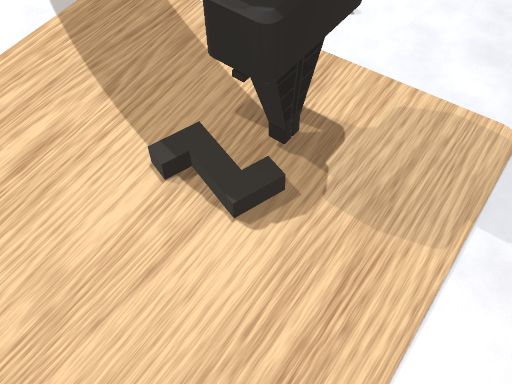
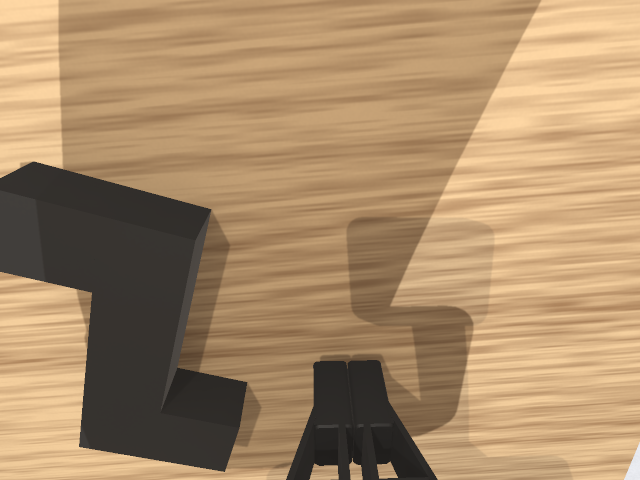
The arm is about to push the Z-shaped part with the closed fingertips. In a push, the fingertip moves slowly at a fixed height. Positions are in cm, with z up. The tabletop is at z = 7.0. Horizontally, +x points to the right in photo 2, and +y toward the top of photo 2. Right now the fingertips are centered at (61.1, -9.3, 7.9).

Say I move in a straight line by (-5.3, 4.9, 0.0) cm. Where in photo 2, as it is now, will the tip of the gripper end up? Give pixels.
(144, 241)

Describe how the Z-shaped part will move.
It slides, and turns counterclockwise by about 25° (seen from above).

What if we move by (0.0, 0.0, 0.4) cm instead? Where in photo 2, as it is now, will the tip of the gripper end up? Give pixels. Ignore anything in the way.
(347, 388)

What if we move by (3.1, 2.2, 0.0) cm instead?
(455, 321)

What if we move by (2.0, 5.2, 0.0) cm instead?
(430, 229)
